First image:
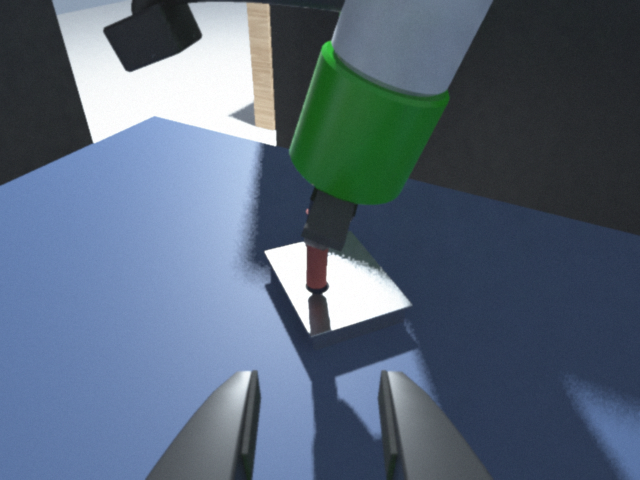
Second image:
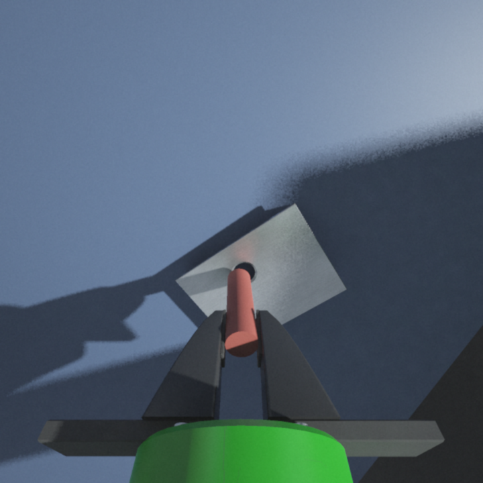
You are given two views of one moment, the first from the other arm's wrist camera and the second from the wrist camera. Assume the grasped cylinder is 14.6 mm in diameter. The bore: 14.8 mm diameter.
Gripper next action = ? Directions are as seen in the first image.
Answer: Shift the grasped cylinder 0.8 mm right and 3.6 mm farther from the camera. Then guide it straight in.
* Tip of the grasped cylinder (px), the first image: (316, 281)
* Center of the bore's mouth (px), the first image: (317, 286)
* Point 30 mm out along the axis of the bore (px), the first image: (317, 251)
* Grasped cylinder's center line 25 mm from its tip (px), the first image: (317, 252)
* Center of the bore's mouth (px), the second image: (244, 273)
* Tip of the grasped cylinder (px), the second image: (238, 278)
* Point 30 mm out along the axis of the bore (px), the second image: (245, 299)
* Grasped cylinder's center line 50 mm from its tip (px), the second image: (241, 334)
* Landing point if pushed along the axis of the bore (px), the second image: (238, 273)
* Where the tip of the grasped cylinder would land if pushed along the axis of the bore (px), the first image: (316, 289)
